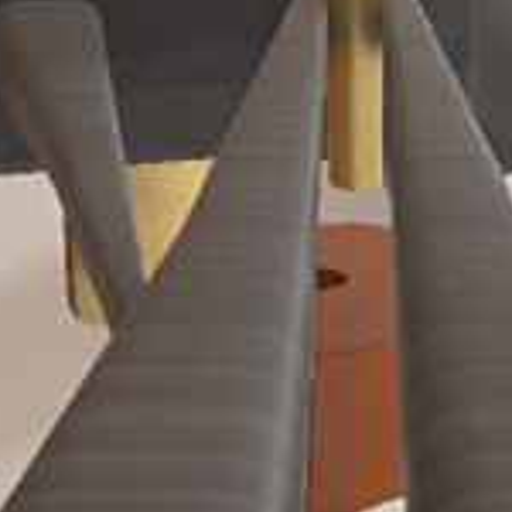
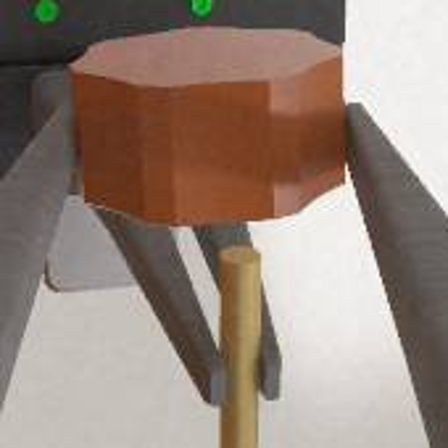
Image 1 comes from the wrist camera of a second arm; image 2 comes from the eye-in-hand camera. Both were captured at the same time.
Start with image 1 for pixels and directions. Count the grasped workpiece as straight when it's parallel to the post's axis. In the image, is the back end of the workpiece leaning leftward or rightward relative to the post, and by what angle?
Leftward, 2°

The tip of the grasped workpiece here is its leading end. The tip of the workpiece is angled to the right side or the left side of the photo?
It is angled to the right side.

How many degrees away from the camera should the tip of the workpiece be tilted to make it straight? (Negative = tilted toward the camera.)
-4°

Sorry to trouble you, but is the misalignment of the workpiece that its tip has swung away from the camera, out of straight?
Yes
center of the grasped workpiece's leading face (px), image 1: (319, 278)
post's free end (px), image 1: (354, 180)
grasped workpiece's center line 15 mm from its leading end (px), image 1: (315, 411)
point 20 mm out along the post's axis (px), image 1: (354, 354)
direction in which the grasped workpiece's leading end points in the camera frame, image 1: [0.03, -0.98, -0.21]
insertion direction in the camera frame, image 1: [0.00, -0.96, -0.28]
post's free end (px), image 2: (240, 255)
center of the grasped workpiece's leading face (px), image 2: (212, 181)
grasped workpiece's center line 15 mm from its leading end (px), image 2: (206, 69)
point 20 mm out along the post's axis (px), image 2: (242, 113)
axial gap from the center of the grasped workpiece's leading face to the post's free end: 11 mm
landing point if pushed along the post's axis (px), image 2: (211, 254)
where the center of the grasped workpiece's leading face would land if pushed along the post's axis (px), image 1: (318, 184)
